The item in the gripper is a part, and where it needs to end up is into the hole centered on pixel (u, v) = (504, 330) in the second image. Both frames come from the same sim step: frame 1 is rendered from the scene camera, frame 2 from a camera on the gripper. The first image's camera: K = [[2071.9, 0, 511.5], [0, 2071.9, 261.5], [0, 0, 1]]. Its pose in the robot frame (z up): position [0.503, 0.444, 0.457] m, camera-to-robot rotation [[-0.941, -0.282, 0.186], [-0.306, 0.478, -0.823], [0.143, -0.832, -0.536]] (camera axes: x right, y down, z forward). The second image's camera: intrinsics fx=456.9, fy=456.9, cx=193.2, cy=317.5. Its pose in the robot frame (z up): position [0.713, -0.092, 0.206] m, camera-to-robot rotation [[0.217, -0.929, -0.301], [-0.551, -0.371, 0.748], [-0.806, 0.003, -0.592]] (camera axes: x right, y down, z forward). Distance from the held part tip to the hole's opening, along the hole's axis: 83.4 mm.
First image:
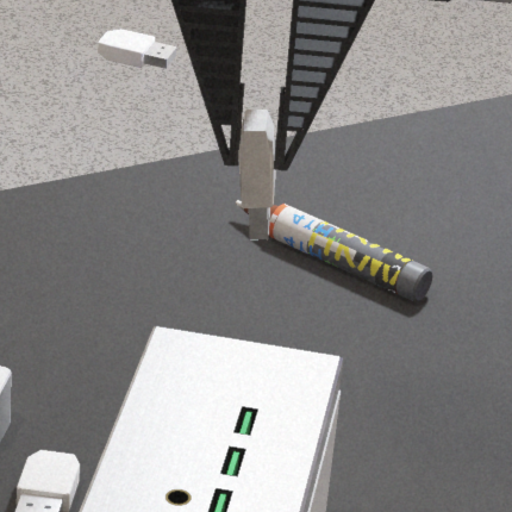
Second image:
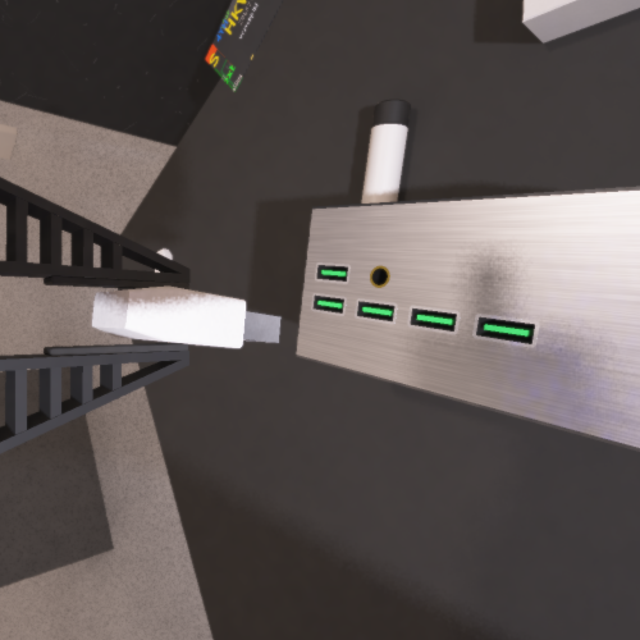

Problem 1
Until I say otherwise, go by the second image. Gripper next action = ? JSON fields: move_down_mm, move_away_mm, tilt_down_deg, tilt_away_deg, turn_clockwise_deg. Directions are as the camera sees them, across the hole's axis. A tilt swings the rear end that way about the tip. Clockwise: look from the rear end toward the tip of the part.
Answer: {"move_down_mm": 2.3, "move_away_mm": -17.1, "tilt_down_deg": 7, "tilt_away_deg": 1, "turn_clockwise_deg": 8}
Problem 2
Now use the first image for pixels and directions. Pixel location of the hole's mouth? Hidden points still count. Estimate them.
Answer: [246, 420]
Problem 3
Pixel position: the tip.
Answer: [260, 227]
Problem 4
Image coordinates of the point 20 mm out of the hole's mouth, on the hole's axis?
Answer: [250, 369]
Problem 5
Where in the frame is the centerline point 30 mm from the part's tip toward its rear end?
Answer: [256, 135]
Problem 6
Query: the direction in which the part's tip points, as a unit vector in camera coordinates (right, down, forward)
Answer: [-0.03, 0.84, 0.53]
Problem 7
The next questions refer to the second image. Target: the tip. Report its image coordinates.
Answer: [255, 329]
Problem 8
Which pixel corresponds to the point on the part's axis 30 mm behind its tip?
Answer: [134, 312]
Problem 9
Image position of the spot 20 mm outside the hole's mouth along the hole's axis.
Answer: [474, 331]
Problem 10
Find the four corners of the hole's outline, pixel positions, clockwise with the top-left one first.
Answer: [478, 316], [535, 324], [532, 344], [475, 335]
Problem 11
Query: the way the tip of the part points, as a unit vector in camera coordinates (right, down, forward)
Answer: [0.79, 0.11, 0.60]
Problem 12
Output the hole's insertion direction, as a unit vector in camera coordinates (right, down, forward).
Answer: [0.81, 0.00, 0.59]
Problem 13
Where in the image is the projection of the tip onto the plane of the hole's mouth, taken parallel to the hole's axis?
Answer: [443, 324]
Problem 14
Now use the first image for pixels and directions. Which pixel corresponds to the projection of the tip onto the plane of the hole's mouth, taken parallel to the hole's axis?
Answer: [239, 454]
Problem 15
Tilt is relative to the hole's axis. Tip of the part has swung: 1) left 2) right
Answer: 2
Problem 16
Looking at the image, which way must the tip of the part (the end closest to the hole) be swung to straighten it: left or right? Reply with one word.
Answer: left
